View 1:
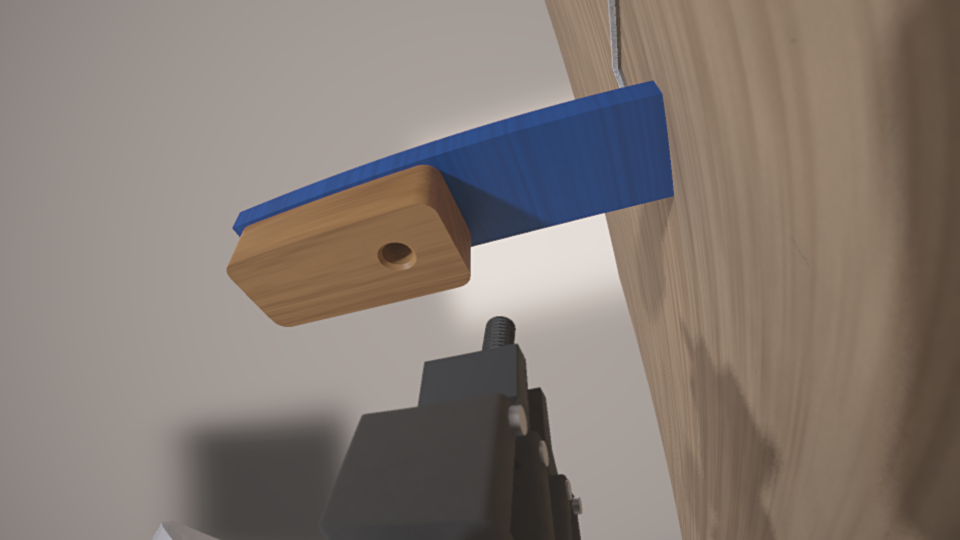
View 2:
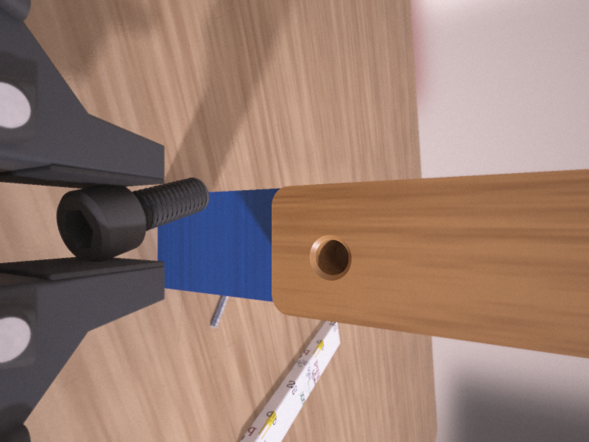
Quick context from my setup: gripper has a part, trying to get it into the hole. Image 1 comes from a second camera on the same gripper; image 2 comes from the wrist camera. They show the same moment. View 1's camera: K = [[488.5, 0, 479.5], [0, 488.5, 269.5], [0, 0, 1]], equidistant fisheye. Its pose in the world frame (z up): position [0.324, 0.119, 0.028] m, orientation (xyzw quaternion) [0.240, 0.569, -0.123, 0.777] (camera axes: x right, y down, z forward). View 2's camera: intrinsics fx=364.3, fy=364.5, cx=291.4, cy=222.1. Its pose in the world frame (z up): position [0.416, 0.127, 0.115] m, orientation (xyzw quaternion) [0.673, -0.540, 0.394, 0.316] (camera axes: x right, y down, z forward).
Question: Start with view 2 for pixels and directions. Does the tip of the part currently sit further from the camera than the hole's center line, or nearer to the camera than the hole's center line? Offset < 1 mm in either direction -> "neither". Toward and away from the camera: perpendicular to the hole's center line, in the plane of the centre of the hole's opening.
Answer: further
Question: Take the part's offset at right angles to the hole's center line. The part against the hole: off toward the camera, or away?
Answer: away
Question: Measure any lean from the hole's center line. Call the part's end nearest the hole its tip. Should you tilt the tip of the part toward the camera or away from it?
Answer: toward
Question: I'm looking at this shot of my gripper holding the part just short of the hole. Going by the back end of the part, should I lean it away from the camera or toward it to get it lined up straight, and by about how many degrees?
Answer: Away from the camera, 2°
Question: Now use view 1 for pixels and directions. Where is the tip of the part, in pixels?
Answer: (500, 327)
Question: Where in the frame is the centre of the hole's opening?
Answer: (396, 256)
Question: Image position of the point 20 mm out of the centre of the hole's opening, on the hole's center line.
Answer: (388, 314)
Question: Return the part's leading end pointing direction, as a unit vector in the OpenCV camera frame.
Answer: [0.11, -0.55, 0.83]
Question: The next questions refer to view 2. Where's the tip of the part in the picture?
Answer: (196, 194)
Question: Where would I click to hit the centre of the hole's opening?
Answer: (329, 257)
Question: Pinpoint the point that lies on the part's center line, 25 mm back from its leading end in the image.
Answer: (97, 224)
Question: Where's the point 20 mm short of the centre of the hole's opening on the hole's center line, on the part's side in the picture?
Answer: (288, 266)
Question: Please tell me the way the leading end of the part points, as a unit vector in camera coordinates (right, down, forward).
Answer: [0.44, -0.27, 0.86]
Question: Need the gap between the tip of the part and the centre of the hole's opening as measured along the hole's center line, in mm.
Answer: 19.6 mm
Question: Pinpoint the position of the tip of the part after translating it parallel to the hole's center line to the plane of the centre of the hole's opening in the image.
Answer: (247, 199)
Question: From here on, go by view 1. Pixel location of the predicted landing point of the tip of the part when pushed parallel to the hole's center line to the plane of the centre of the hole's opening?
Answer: (498, 270)
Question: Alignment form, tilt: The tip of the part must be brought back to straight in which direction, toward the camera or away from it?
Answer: The tip must be brought back 13° toward the camera.
